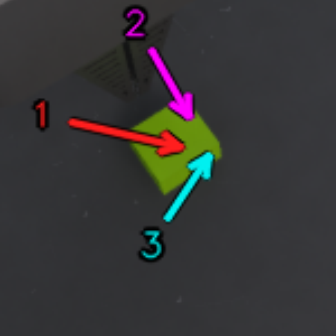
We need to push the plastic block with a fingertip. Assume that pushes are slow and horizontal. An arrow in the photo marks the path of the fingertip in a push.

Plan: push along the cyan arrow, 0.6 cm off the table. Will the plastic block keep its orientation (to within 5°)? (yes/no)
no
